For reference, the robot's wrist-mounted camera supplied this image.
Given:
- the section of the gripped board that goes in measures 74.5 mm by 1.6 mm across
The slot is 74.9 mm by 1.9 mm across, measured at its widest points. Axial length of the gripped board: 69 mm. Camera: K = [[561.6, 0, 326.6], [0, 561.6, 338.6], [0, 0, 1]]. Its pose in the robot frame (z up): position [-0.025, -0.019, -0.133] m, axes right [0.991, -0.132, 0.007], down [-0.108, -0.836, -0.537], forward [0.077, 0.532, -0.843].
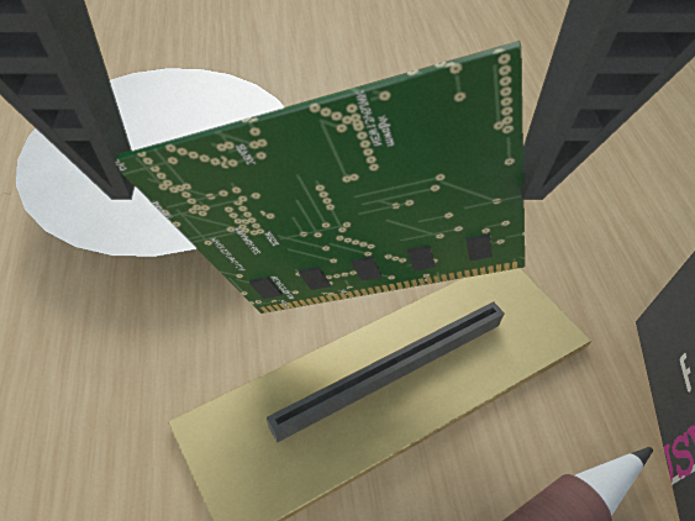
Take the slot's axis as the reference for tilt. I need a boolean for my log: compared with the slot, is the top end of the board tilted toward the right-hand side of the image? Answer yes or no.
no
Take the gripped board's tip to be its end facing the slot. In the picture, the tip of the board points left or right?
right
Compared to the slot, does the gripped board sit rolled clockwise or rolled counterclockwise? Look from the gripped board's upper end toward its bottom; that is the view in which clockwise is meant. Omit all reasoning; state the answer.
Clockwise
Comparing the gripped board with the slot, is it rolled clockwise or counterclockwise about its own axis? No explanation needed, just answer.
Clockwise
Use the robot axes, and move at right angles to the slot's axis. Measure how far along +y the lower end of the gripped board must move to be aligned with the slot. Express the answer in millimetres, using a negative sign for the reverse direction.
-14.7
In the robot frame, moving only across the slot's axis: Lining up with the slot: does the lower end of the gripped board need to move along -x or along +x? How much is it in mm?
1.0 mm +x
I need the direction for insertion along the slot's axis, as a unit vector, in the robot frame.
[0.00, 0.00, -1.00]
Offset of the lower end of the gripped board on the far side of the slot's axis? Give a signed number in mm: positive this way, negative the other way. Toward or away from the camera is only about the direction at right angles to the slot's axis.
13.5
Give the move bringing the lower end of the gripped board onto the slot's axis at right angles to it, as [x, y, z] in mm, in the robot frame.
[1.0, -14.7, 0.0]
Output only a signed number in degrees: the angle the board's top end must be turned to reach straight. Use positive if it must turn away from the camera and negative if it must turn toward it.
13
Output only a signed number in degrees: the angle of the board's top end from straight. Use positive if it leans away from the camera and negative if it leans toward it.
-13
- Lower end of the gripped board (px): x=384, y=289
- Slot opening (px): x=392, y=362
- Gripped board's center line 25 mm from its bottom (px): x=360, y=242
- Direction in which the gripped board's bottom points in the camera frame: [0.31, 0.38, 0.87]
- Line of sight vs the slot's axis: 31 degrees
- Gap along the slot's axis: 15.1 mm
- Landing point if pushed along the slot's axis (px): x=379, y=320
